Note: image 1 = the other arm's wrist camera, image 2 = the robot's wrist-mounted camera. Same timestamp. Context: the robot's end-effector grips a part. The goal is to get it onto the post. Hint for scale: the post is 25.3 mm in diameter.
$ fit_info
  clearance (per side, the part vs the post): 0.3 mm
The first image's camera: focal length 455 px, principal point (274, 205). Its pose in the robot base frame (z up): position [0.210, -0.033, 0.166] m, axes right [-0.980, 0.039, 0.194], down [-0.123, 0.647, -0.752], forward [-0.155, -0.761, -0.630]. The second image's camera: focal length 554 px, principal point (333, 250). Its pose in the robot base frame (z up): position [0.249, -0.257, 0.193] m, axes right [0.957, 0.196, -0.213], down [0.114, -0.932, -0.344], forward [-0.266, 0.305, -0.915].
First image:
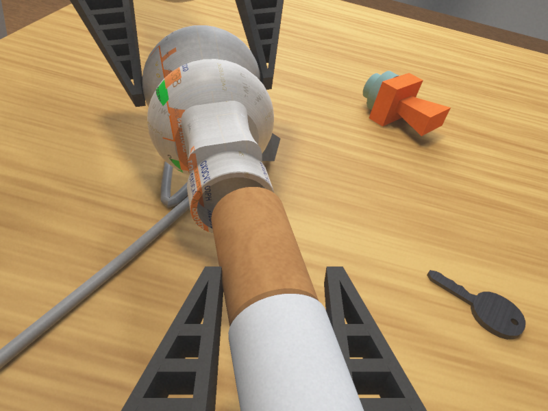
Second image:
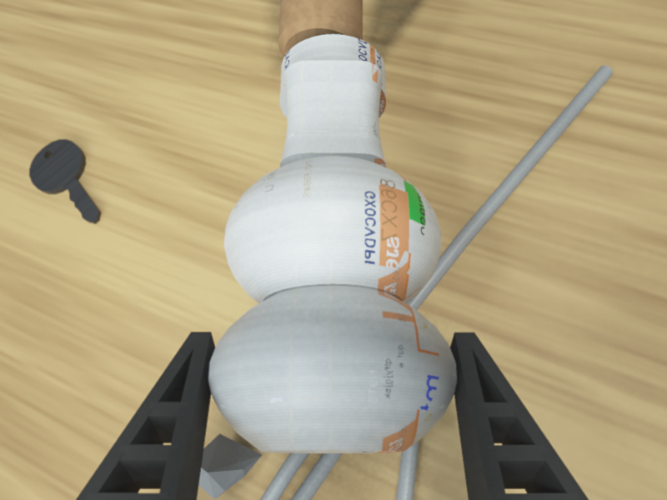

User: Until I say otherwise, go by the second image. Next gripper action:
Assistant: Tilt the part's rear end 4° further from the camera, pivoting on its leading end. Move the part 3.9 mm to the left and 0.6 mm nearer to the camera. Then guide it straight on.
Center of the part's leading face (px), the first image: (233, 205)
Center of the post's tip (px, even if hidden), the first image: (247, 212)
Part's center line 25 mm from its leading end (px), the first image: (222, 163)
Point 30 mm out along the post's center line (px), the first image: (234, 165)
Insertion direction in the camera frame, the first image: [0.22, 0.62, -0.75]
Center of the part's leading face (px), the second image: (333, 70)
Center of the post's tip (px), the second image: (320, 52)
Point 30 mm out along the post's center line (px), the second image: (317, 142)
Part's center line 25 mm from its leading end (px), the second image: (333, 143)
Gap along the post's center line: 5.9 mm
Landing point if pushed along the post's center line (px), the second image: (333, 54)
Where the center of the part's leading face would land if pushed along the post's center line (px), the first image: (236, 216)
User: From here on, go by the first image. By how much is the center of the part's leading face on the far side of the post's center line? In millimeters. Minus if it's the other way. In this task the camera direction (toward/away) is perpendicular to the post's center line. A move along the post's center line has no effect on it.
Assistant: 0.3
